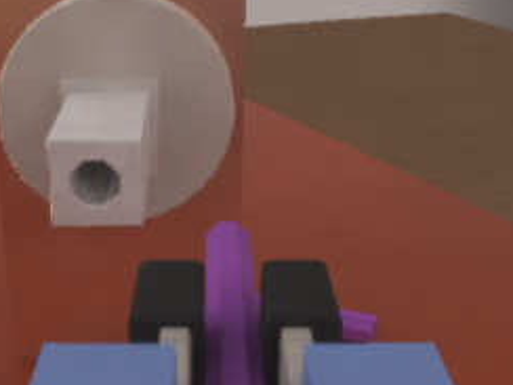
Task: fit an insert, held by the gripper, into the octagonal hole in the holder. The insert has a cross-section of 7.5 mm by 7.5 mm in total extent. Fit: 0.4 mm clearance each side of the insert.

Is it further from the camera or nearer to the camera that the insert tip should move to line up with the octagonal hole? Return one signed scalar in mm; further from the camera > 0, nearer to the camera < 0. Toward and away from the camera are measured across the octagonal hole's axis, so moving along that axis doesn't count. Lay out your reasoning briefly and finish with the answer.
Tip at (227, 241), octagonal hole at (94, 184)
Gap along the axis ≈ 2.5 mm
Pushed straight in, it lands at (227, 235)
Its miss has a component of 41.9 px further from the camera
Scale that way ≈ 5.23 px/mm
Offset = 41.9 / 5.23 = 8.0 mm
So: -8.0
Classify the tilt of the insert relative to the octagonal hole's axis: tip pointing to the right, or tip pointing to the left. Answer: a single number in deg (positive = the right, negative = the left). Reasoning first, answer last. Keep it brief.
Tip at (227, 241)
30 mm back along its center line: (231, 319)
If it were straight, that would be at (235, 325)
The difference has a component of 5.5 px to the left
At about 6.8 px/mm, that's 5.5 / 6.8 = 0.8 mm
Its tail end leans asin(0.8 / 30) = 2° that way, so its tip points to the right
So: +2
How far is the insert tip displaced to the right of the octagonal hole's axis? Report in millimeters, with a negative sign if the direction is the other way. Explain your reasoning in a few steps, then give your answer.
Tip at (227, 241), octagonal hole at (94, 184)
Gap along the axis ≈ 2.5 mm
Pushed straight in, it lands at (227, 235)
Its miss has a component of 135.9 px to the right
Scale that way ≈ 5.64 px/mm
Offset = 135.9 / 5.64 = 24.1 mm
So: +24.1
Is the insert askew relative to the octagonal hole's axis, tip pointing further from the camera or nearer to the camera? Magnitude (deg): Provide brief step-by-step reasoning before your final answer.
Tip at (227, 241)
30 mm back along its center line: (231, 319)
If it were straight, that would be at (235, 325)
The difference has a component of 6.1 px nearer to the camera
At about 5.97 px/mm, that's 6.1 / 5.97 = 1.0 mm
Its tail end leans asin(1.0 / 30) = 2° that way, so its tip points further from the camera
So: Further, 2°
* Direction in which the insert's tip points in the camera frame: [0.00, -0.37, 0.93]
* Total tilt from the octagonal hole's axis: 2°
